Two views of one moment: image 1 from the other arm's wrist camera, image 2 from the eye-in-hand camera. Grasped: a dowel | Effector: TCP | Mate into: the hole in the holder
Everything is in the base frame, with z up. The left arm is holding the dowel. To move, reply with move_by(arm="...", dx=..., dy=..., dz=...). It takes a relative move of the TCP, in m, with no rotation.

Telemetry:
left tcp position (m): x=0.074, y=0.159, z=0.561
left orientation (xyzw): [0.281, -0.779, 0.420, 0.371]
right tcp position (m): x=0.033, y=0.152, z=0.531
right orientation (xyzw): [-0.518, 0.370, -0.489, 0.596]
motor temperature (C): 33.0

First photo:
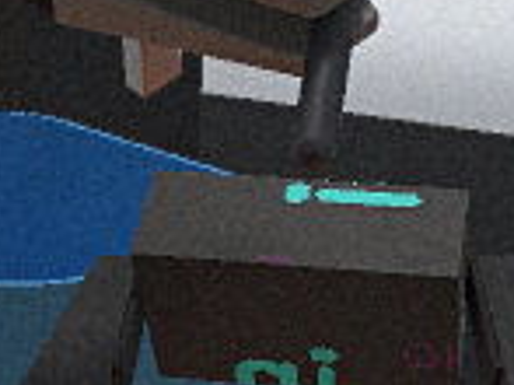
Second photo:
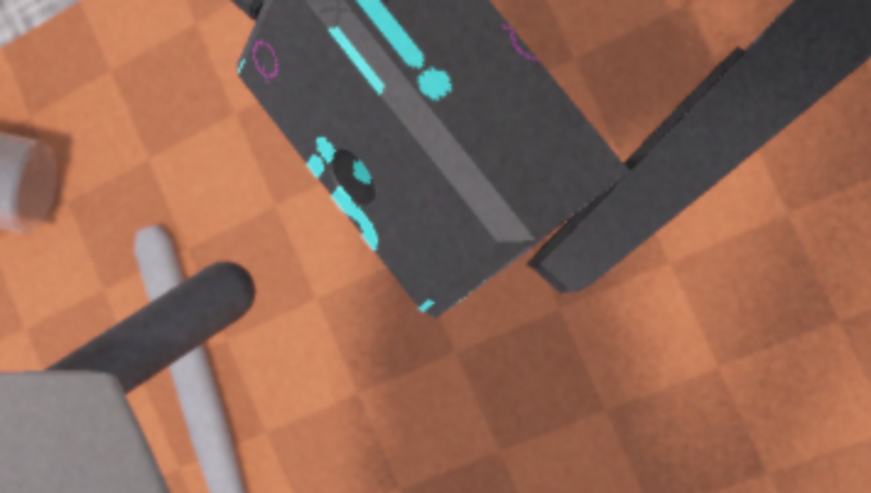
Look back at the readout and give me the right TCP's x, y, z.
x=0.033, y=0.152, z=0.531
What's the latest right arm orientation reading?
[-0.518, 0.370, -0.489, 0.596]
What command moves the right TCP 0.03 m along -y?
move_by(arm="right", dx=0.000, dy=-0.030, dz=0.000)
